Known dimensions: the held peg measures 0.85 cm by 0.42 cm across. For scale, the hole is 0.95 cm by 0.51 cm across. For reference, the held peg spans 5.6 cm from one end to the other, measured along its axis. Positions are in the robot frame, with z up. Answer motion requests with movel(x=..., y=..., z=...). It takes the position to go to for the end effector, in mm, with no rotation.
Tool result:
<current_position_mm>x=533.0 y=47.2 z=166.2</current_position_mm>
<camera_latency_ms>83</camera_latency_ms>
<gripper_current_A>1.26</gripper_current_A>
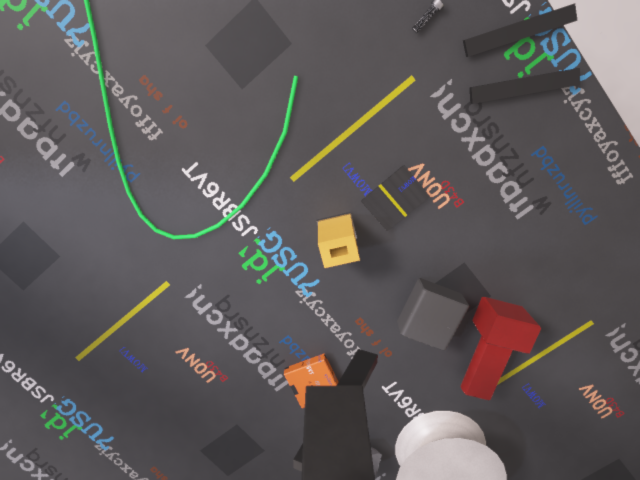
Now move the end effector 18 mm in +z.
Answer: movel(x=533.0, y=47.2, z=184.2)
